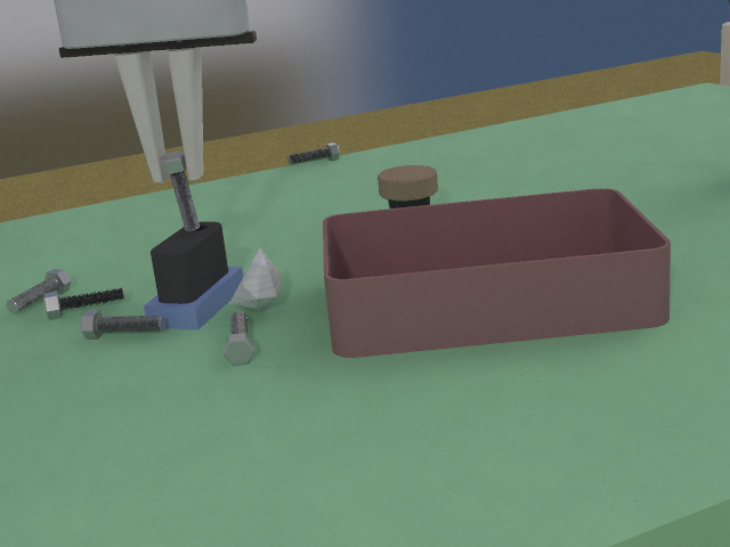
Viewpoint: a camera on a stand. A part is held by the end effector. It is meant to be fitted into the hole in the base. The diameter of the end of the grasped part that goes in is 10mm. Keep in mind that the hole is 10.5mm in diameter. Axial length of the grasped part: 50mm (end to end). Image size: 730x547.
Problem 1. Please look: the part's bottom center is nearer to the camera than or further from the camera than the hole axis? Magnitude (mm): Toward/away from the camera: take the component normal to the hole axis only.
Can't tell exactly from this view: somewhere between 10.0 mm nearer and 1.0 mm further. A closer look or another angle would help.
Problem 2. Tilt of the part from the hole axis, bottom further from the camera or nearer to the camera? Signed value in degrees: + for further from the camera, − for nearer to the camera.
+6
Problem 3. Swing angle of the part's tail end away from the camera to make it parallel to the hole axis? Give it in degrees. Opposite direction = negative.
+6
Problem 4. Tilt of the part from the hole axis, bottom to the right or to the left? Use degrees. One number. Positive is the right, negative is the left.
+6
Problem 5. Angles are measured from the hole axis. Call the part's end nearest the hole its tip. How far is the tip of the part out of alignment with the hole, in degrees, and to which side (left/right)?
6 degrees, right
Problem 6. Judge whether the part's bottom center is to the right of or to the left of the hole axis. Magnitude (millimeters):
4.2 mm left
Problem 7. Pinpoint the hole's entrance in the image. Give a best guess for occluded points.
(199, 228)
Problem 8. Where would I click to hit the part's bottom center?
(192, 227)
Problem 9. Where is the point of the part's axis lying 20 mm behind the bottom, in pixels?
(184, 199)
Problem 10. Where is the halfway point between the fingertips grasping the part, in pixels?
(178, 179)
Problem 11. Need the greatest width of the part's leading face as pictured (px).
15
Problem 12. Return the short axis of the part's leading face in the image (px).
6
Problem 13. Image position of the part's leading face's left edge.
(184, 229)
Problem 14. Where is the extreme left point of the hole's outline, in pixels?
(190, 229)
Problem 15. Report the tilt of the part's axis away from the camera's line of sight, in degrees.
67
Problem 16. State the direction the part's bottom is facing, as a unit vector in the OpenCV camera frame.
[0.17, 0.87, 0.47]
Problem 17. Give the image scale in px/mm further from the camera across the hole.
0.5
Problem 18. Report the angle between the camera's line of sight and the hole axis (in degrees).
73
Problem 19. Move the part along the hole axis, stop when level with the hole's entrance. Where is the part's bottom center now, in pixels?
(192, 230)
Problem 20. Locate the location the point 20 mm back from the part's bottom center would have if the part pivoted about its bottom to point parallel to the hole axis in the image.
(187, 197)
